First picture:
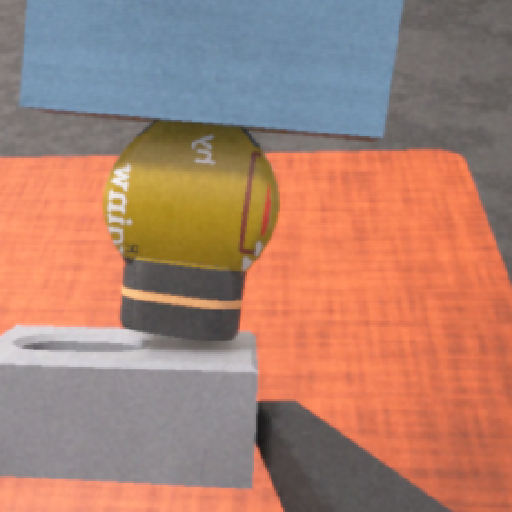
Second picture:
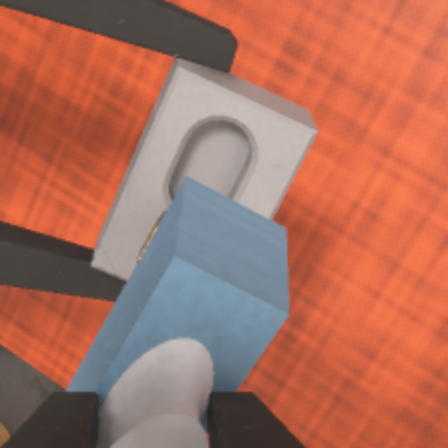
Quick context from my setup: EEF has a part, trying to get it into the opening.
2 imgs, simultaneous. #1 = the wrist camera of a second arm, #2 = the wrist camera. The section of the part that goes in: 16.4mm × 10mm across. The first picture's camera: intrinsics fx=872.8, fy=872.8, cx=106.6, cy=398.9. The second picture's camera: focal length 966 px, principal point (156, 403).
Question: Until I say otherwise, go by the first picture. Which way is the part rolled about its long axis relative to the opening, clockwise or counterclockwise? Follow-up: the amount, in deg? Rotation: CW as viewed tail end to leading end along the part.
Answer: Clockwise, 4 degrees

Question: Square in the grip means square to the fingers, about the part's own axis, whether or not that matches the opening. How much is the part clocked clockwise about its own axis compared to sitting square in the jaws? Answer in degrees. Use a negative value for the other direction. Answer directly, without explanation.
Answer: 27

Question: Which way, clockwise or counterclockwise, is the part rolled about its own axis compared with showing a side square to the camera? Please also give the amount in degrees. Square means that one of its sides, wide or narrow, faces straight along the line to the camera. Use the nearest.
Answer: Clockwise, 7 degrees

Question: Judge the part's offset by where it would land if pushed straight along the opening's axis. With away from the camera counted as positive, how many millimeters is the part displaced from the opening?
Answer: -2 mm

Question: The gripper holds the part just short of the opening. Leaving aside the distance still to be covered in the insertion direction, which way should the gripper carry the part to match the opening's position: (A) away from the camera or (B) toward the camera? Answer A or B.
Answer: A

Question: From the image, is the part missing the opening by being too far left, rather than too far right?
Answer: No

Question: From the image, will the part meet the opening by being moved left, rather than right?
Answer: Yes
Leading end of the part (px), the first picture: (177, 330)
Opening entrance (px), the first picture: (81, 342)
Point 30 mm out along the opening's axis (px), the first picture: (80, 116)
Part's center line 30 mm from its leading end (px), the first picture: (204, 99)
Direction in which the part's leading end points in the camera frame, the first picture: [-0.09, 0.96, 0.27]
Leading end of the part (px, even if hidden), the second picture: (175, 245)
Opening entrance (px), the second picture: (210, 173)
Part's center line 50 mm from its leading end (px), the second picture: (150, 410)
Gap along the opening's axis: 2 mm
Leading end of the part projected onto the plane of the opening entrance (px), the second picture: (175, 241)
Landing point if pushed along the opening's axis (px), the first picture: (177, 345)

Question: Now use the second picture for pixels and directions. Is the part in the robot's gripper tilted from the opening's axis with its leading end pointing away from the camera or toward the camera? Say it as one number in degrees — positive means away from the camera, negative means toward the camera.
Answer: -4

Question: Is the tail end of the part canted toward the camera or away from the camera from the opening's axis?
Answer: Away
